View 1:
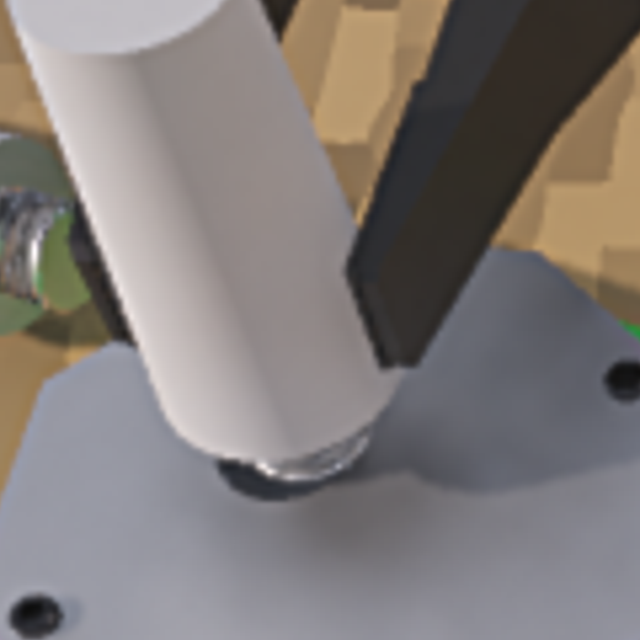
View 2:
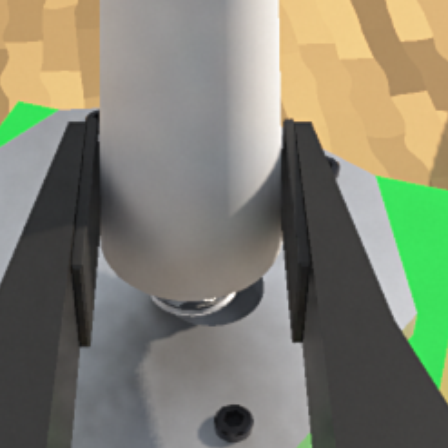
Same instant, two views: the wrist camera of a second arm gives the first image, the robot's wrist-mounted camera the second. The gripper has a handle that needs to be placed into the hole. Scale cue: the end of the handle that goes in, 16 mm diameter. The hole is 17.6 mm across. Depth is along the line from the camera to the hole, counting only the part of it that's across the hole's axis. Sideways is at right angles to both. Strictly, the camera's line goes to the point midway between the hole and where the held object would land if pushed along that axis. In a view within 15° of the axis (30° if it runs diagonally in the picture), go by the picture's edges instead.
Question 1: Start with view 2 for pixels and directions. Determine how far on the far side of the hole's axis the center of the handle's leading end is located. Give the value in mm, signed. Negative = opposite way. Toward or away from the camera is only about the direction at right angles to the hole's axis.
-0.8

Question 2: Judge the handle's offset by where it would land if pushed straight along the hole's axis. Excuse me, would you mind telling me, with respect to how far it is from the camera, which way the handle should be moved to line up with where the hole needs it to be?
Farther from the camera
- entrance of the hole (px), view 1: [286, 445]
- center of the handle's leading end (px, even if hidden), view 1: [310, 433]
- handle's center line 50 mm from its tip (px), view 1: [177, 110]
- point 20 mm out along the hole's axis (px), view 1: [236, 331]
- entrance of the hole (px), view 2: [212, 286]
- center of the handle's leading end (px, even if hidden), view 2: [192, 282]
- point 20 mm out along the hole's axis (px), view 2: [213, 198]
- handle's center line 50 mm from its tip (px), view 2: [190, 32]
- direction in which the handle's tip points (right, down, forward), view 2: [-0.06, 0.75, 0.66]
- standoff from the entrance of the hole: 1.8 mm
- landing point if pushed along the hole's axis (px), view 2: [192, 289]
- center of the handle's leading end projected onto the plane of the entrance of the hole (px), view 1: [314, 442]

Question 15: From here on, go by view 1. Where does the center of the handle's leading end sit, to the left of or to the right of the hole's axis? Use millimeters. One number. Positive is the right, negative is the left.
3.2
